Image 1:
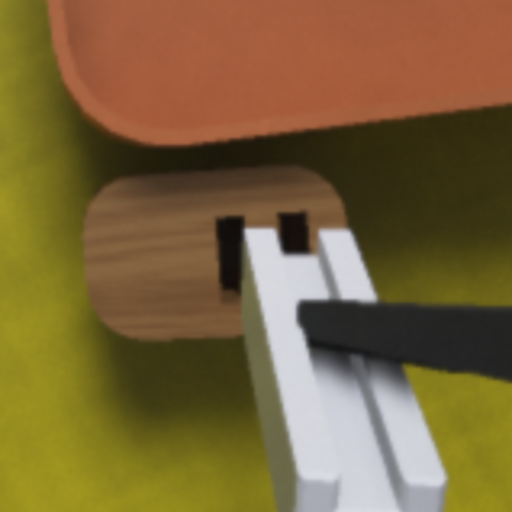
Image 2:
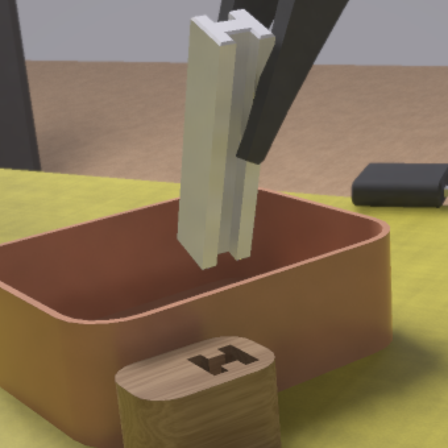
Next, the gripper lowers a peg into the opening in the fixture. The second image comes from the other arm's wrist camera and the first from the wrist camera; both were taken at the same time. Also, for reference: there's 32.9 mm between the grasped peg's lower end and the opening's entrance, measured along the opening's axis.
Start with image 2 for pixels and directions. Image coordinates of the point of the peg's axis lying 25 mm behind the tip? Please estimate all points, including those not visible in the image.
[220, 171]
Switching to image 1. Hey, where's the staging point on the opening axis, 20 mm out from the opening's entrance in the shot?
[280, 266]
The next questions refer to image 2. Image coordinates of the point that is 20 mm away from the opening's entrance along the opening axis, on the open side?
[216, 293]
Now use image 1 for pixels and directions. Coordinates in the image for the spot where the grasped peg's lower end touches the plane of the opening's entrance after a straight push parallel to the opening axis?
[264, 258]
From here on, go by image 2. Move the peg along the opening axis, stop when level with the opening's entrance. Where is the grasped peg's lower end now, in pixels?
[223, 359]
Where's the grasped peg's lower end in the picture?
[213, 249]
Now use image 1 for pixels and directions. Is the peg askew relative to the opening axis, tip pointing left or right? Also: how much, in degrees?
1° right
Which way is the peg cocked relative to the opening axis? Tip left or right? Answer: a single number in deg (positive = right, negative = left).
+1
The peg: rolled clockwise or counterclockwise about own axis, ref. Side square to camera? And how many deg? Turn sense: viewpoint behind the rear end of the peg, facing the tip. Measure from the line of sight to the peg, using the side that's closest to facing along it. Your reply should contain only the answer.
16° clockwise
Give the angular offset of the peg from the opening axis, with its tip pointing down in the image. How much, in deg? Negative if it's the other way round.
-21
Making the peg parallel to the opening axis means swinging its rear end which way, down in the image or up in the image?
Up
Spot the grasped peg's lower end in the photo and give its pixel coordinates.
[293, 273]
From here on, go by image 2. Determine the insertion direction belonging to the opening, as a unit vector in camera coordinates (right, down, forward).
[0.07, 0.93, 0.37]
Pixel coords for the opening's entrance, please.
[222, 359]
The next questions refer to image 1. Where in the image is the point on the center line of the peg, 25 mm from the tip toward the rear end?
[316, 354]
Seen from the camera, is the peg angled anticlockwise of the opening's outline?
No
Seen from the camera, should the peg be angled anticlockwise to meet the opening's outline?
Yes
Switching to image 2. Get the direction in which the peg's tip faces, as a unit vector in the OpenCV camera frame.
[-0.09, 0.76, 0.65]
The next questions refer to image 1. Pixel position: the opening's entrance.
[264, 258]
